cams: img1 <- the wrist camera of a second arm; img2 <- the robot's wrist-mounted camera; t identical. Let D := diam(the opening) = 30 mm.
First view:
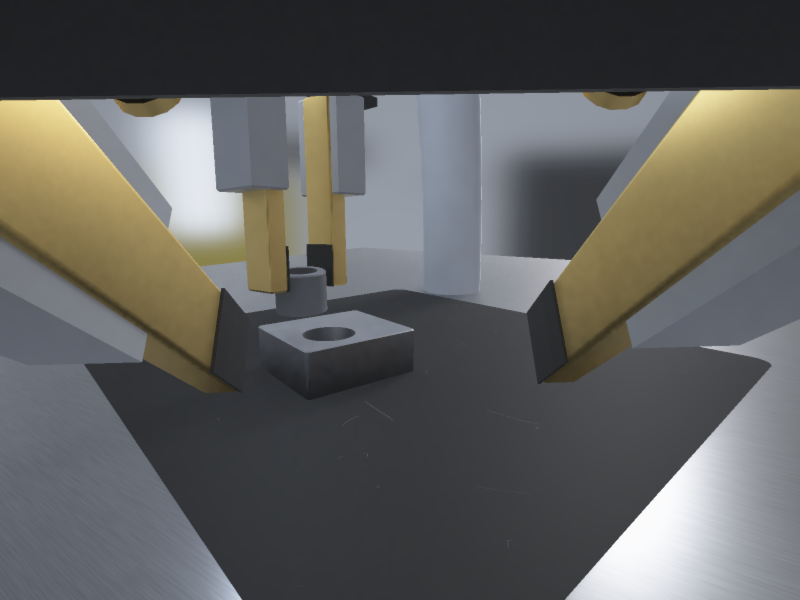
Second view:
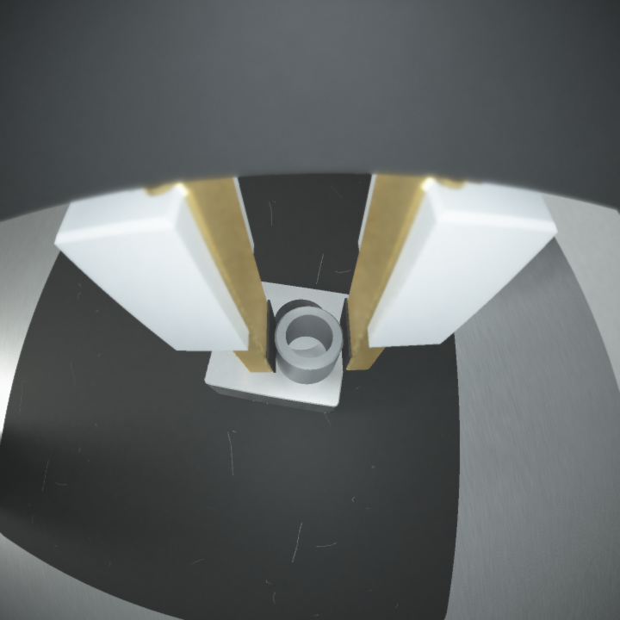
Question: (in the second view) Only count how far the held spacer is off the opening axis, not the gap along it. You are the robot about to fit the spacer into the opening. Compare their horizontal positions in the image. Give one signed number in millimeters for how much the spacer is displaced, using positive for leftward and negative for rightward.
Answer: -3.1 mm
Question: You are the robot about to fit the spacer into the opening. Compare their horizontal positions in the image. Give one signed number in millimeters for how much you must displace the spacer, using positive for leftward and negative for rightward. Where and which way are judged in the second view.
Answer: +3.1 mm
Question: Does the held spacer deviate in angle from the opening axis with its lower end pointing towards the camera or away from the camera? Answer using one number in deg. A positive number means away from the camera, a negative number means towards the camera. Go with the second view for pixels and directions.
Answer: -3
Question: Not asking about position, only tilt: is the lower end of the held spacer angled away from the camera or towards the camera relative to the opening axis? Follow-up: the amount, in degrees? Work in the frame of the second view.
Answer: 3° towards
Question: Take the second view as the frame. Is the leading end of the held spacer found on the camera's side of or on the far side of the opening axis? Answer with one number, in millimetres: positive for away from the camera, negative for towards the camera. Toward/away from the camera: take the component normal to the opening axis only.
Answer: -21.5
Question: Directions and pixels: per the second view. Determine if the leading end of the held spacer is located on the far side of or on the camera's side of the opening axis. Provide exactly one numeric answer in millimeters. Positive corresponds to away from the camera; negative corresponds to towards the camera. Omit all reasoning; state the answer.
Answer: -21.5
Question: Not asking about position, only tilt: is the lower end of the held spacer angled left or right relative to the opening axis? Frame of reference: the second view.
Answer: Left
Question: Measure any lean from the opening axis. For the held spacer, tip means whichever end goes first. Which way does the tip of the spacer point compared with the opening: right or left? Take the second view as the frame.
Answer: Left
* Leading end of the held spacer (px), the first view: [302, 309]
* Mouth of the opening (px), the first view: [329, 333]
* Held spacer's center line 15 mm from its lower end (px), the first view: [300, 284]
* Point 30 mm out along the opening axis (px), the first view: [327, 281]
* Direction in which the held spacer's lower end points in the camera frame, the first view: [-0.01, 0.96, 0.26]
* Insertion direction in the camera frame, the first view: [0.00, 0.98, 0.20]
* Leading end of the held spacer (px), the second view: [306, 355]
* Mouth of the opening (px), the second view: [301, 323]
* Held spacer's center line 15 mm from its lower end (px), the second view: [308, 343]
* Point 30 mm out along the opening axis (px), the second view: [301, 298]
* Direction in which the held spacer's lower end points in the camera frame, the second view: [-0.08, 0.48, 0.87]
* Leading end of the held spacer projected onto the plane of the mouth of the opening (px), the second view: [305, 361]
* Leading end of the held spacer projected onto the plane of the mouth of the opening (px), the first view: [302, 327]
